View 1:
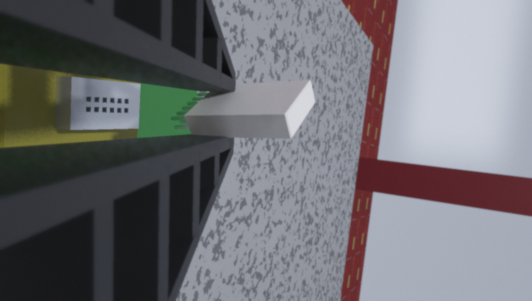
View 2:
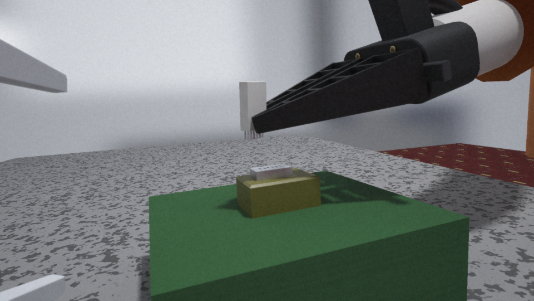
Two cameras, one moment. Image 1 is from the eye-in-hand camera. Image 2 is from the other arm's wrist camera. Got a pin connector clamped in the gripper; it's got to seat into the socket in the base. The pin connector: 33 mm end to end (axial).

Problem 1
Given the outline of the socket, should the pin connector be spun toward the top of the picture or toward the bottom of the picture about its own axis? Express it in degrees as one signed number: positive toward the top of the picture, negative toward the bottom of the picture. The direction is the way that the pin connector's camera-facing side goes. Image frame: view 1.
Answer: 31
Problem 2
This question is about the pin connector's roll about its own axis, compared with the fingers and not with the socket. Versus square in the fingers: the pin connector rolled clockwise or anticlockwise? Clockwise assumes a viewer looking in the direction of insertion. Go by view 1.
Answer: Anticlockwise
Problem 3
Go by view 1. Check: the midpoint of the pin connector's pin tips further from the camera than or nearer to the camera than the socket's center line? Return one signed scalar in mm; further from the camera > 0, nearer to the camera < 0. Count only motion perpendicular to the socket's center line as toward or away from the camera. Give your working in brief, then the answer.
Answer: View 1: tip at (186, 110), socket at (108, 105)
View 2: tip at (254, 138), socket at (270, 167)
Let g be the gap along the axis, d the offset away from view 1's camera, and s the offset downward in view 1
s ≈ -0.5 mm
In view 1 it looks 19.3 mm out along the axis: 0.68 g + 0.73 d = 19.3
In view 2 it looks 17.4 mm out along the axis: 0.98 g - 0.06 d + 0.18 s = 17.4
Solving: g = 18.4 mm, d = 9.3 mm
Answer: 9.3
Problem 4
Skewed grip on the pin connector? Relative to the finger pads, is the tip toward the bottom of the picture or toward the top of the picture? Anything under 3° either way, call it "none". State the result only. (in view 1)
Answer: none
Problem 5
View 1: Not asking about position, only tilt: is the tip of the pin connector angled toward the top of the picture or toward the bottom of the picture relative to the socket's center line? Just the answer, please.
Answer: Down
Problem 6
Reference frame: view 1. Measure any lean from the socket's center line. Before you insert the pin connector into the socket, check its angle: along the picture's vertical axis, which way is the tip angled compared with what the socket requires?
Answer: Down
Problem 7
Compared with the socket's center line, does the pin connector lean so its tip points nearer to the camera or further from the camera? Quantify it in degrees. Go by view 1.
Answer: 1° further
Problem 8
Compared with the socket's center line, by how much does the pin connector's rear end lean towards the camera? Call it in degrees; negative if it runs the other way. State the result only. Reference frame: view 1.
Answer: 1
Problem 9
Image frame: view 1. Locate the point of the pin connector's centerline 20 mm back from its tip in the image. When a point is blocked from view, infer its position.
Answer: (253, 108)
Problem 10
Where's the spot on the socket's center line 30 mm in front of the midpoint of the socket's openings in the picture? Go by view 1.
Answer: (202, 113)
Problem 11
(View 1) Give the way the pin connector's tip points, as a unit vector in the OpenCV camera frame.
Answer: [-0.88, -0.03, 0.47]
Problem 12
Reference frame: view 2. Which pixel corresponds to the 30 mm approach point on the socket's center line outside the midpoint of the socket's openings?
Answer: (267, 117)
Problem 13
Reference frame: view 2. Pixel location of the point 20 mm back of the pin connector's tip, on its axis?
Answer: (253, 104)
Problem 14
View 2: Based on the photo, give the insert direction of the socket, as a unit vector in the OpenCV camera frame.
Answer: [0.06, 0.99, 0.14]
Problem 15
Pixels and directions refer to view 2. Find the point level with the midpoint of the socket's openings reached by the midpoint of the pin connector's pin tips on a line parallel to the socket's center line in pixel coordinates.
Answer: (256, 169)
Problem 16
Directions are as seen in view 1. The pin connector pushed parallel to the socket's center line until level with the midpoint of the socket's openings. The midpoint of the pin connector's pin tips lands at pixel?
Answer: (134, 105)
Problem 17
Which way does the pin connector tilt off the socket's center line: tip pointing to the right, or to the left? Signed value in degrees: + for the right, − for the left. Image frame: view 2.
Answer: -3
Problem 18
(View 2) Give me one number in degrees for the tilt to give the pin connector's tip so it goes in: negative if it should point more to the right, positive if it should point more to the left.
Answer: -3°
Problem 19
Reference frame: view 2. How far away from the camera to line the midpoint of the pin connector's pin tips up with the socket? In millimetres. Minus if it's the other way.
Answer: 3.2
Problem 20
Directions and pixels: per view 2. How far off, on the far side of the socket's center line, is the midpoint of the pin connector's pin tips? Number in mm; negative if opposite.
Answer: -3.2
